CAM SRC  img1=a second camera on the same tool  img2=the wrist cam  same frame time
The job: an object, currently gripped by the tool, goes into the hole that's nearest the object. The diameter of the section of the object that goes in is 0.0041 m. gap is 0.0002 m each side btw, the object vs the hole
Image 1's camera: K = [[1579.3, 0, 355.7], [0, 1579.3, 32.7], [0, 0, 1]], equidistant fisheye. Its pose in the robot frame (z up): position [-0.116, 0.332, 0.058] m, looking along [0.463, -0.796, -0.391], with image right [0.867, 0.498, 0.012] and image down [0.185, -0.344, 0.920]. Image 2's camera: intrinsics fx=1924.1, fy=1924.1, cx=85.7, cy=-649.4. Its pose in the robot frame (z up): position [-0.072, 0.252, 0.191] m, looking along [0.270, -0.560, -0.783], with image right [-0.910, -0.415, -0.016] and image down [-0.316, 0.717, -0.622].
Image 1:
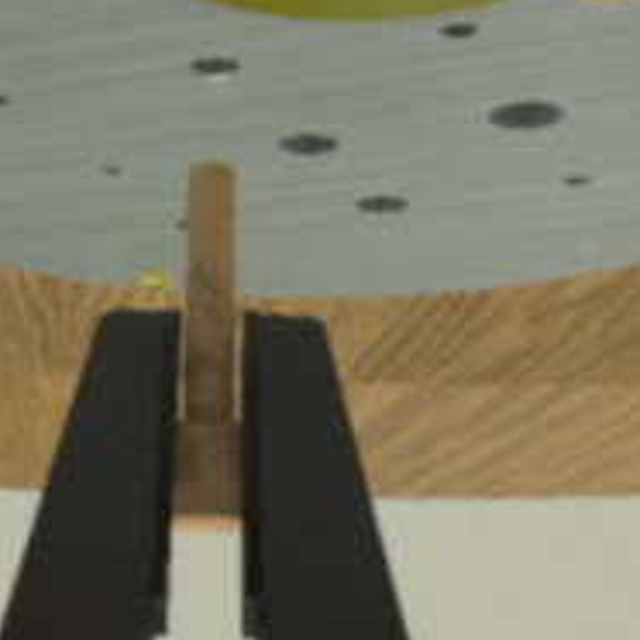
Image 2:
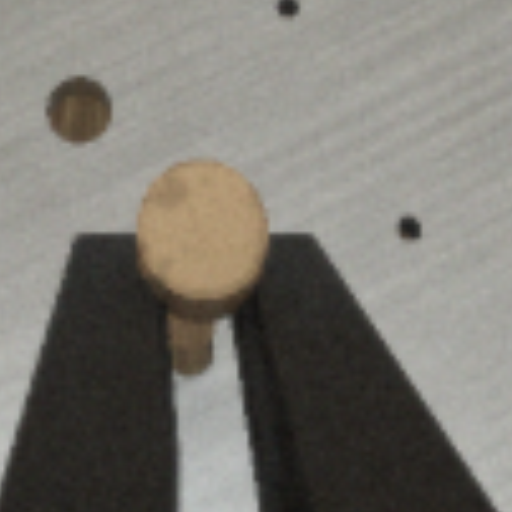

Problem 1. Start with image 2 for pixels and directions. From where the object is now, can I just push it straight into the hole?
Yes. It's lined up and straight, so guide it straight in.
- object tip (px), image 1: (212, 168)
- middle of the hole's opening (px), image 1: (214, 67)
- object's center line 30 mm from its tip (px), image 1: (208, 524)
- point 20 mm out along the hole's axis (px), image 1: (210, 292)
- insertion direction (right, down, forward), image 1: [-0.01, -0.92, 0.39]
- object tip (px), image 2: (191, 323)
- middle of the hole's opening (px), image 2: (188, 347)
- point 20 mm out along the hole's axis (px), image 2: (195, 292)
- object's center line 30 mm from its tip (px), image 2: (202, 227)
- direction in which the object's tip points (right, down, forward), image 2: [0.02, 0.62, 0.78]
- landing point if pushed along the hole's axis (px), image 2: (188, 347)
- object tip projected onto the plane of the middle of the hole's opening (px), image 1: (214, 67)
